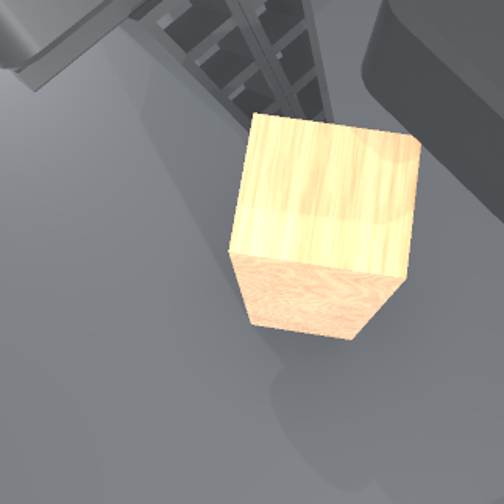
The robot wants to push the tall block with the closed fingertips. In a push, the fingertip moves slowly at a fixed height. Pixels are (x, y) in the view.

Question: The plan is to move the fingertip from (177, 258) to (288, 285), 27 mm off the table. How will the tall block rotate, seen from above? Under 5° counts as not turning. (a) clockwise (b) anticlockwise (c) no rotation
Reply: b
